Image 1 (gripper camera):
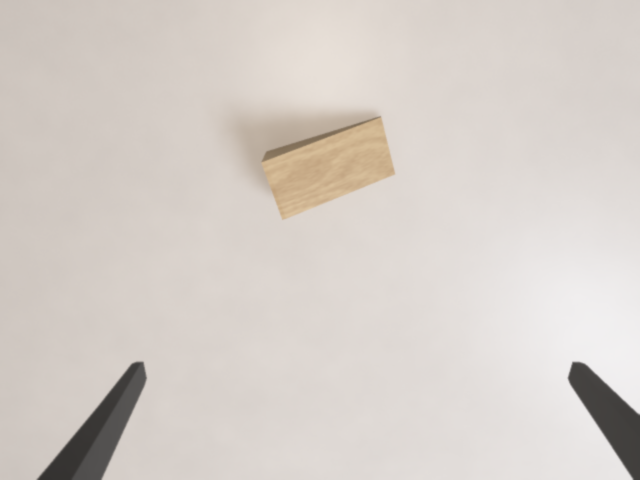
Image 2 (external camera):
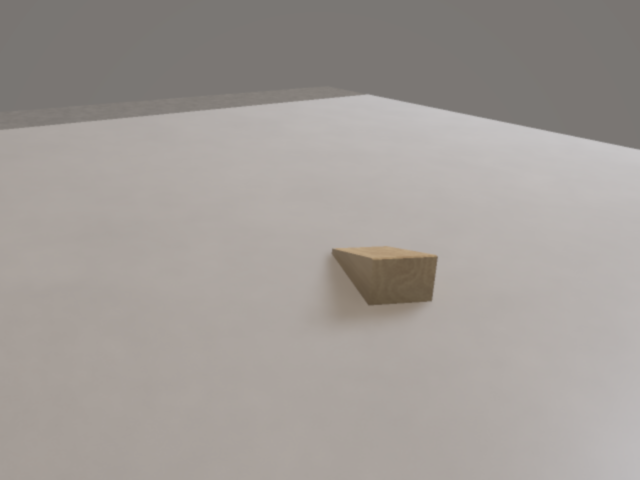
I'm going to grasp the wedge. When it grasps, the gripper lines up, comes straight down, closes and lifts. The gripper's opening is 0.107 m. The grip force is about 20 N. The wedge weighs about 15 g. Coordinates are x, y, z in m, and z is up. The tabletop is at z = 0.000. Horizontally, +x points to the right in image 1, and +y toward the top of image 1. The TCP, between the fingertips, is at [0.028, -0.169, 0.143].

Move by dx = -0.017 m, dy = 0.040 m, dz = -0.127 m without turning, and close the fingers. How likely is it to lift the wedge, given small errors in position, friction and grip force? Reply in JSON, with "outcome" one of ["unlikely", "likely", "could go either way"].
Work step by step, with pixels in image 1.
Open fingertips: [189, 121] and [416, 122]
Their height above the table: 0.016 m
Way in: clear.
Between the pads: nothing. They close 0.009 m to the side of it.
Answer: {"outcome": "unlikely"}

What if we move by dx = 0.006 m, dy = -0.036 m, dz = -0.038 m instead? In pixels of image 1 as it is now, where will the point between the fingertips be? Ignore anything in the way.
[363, 376]

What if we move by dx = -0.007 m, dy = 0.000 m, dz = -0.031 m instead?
[328, 304]
